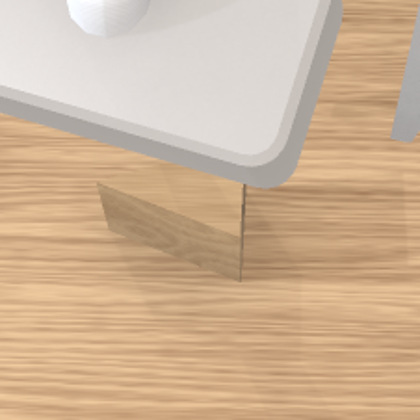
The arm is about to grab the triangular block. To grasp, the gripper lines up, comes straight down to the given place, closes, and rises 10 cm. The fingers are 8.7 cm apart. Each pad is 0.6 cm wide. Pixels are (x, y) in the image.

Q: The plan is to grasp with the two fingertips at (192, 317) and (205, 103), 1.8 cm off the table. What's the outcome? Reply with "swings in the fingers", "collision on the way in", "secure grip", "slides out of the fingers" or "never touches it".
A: secure grip
